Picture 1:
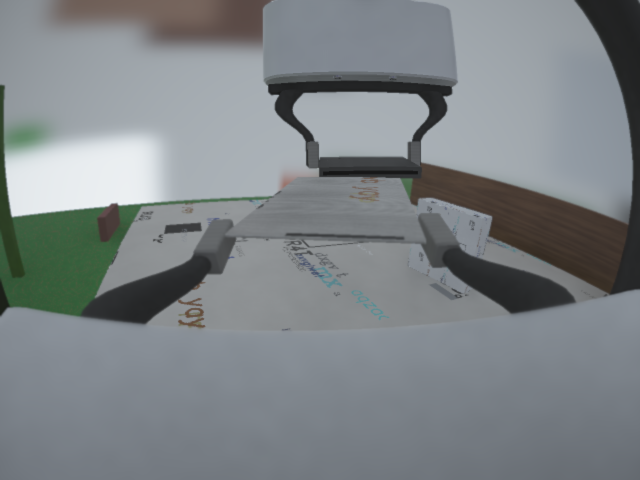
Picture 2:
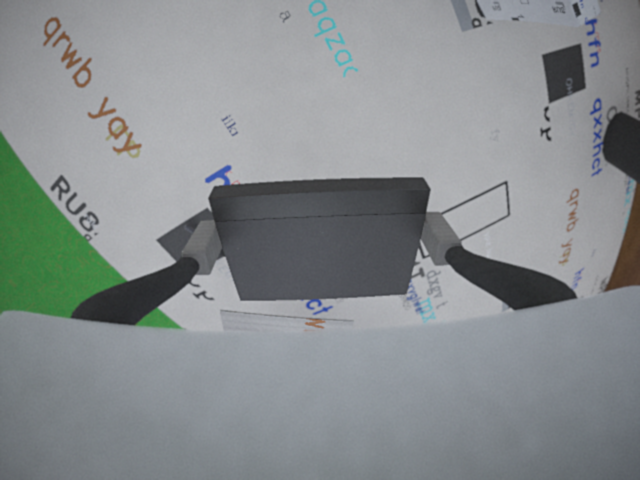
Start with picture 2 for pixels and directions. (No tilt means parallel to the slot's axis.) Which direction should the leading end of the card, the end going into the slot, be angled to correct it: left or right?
left
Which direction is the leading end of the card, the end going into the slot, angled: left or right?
right
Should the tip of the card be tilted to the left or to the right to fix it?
The tip should be tilted to the left.
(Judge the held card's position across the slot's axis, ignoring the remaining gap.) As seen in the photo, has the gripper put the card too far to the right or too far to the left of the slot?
It has put it too far to the left.
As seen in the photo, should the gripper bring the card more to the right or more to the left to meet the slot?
It should bring it more to the right.
